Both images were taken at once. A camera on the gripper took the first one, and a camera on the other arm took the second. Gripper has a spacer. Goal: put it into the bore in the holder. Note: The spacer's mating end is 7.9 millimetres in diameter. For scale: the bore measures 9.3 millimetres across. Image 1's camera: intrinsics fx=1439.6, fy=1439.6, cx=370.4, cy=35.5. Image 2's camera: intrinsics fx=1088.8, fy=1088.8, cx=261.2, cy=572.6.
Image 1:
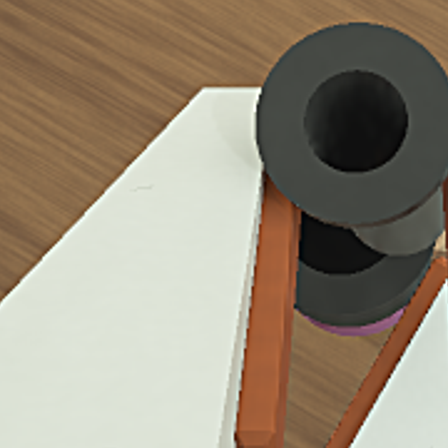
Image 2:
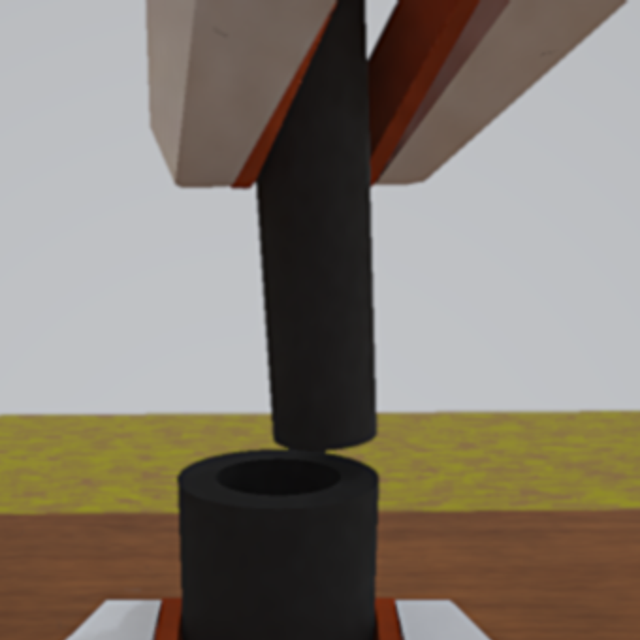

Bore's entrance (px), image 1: (340, 212)
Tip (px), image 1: (399, 201)
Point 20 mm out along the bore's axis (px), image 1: (328, 171)
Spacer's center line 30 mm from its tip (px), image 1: (358, 126)
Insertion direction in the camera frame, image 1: [0.02, 0.25, 0.97]
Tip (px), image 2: (324, 434)
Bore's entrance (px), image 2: (278, 476)
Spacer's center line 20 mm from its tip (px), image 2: (311, 151)
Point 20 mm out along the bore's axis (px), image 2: (278, 189)
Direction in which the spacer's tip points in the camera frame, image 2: [0.07, 0.91, 0.41]
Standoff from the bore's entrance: 2.4 mm
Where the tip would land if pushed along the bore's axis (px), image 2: (324, 465)
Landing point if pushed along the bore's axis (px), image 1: (399, 205)
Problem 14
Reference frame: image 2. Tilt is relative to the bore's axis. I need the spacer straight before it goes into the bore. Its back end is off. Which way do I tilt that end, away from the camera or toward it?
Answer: Away from the camera.
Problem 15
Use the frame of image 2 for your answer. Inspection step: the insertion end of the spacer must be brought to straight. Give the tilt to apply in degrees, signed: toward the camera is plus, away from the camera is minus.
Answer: 2°
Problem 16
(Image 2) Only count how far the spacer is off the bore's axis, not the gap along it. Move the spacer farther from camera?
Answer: No
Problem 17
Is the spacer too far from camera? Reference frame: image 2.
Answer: Yes
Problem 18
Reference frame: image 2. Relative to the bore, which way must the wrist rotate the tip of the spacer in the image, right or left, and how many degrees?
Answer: Left, 4 degrees
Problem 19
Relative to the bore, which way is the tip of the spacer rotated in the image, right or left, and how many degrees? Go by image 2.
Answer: Right, 4 degrees
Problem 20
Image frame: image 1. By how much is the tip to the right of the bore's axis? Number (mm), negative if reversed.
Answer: 4.4
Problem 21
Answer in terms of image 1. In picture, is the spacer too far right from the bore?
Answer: Yes
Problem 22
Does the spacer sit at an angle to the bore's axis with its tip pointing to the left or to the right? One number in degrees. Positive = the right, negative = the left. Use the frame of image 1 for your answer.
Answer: 4
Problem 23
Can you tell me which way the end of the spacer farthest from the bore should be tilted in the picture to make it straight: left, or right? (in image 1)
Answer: Right
